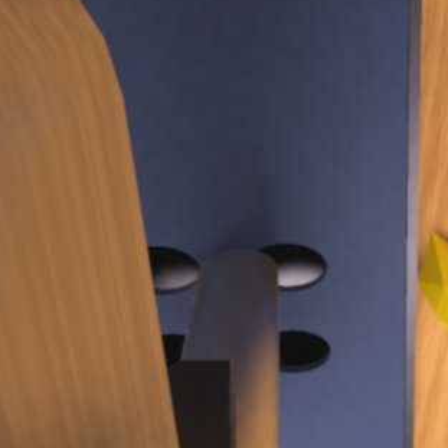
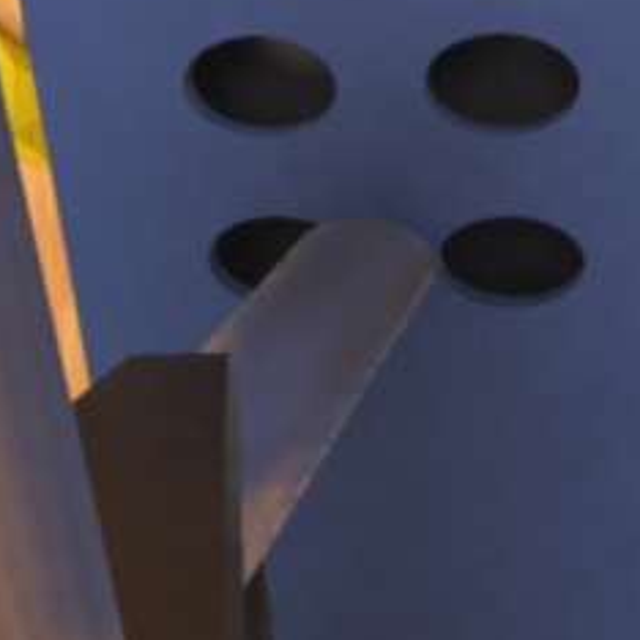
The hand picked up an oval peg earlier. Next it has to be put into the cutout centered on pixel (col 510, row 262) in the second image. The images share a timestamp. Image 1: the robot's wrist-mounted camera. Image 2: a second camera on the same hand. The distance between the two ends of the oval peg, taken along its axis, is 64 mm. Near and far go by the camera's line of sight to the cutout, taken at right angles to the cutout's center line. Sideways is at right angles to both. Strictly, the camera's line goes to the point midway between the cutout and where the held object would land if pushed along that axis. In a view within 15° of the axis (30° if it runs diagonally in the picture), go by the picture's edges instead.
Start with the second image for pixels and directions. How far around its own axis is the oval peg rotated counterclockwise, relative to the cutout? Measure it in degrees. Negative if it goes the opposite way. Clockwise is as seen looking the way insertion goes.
0

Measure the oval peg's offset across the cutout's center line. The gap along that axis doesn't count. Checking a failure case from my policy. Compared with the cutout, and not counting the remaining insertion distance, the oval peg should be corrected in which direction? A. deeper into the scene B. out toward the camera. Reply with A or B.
B

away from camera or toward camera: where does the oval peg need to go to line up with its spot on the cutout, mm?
toward camera, 5.9 mm

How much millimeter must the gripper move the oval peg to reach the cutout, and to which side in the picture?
15.8 mm to the right

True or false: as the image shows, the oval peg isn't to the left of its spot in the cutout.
False
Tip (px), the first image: (239, 272)
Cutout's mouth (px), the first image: (159, 270)
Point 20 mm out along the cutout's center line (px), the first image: (134, 317)
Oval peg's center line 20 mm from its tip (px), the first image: (234, 322)
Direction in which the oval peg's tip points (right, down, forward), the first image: [-0.15, -0.49, 0.86]
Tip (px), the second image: (364, 262)
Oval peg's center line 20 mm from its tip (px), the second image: (309, 336)
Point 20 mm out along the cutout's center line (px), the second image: (489, 345)
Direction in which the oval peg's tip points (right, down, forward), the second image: [0.15, -0.34, 0.93]
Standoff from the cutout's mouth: 0.08 cm
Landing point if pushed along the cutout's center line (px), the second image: (365, 259)
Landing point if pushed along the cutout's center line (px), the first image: (239, 270)
